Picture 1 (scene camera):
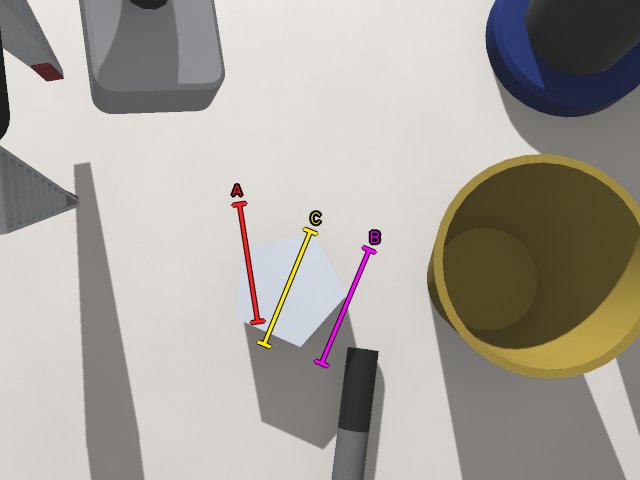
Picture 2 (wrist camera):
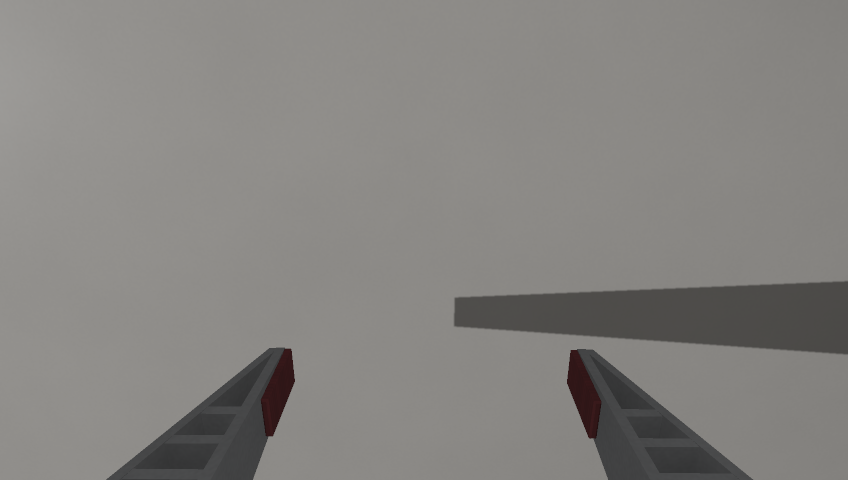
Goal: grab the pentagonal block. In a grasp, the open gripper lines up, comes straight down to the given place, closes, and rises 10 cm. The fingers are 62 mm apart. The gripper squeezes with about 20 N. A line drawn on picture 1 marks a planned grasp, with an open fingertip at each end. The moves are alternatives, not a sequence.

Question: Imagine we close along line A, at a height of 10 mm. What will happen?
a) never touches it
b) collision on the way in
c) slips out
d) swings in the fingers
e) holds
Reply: b

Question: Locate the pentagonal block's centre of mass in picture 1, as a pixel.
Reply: (289, 289)

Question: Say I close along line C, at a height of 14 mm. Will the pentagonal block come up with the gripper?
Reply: Yes
